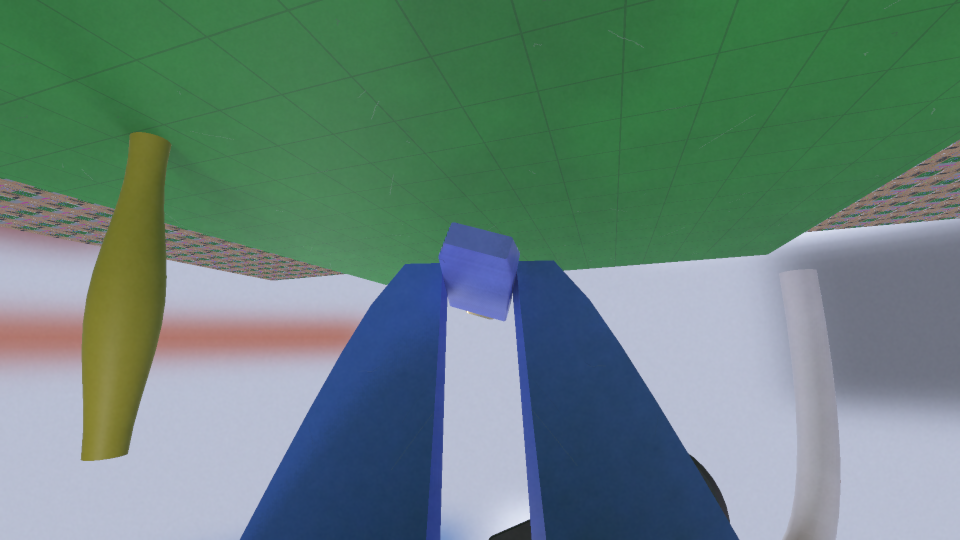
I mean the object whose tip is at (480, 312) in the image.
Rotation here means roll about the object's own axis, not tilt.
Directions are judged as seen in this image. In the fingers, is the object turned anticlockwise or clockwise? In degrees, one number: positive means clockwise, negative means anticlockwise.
+18
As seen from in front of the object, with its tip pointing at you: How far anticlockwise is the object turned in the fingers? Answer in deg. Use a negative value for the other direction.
+18
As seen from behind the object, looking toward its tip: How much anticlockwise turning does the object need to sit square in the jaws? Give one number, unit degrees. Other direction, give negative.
+18
